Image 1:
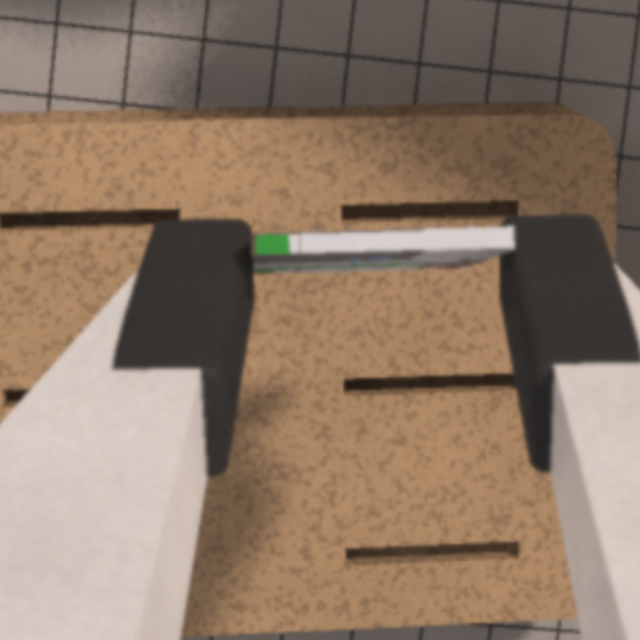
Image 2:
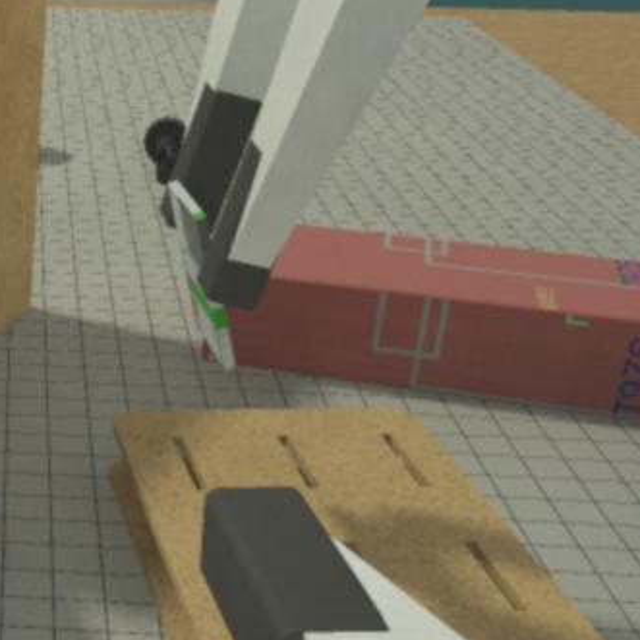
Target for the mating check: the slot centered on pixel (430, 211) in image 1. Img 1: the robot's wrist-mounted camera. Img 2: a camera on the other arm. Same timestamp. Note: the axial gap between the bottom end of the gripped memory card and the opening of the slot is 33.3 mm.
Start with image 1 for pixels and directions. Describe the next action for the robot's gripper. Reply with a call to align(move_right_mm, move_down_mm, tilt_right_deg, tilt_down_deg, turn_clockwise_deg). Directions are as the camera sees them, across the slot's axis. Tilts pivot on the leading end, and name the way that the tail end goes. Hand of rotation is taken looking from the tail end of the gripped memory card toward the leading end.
align(11.6, 0.5, -1, 16, 0)

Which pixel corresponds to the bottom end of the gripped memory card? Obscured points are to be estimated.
(360, 261)

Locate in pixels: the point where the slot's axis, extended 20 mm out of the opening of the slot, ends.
(448, 240)

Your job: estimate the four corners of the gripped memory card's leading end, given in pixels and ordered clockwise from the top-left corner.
(253, 255), (464, 249), (465, 268), (253, 274)

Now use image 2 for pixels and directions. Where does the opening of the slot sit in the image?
(188, 462)

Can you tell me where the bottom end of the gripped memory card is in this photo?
(214, 345)

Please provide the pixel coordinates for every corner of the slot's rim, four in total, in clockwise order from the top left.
(171, 436), (182, 436), (208, 489), (196, 489)

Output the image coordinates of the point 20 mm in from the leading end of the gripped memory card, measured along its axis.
(197, 255)

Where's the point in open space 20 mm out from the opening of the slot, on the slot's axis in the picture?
(197, 380)

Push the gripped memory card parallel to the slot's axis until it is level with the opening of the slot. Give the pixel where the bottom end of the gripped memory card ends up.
(198, 488)

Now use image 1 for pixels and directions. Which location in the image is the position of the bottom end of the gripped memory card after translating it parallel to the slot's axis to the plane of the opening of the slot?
(345, 209)
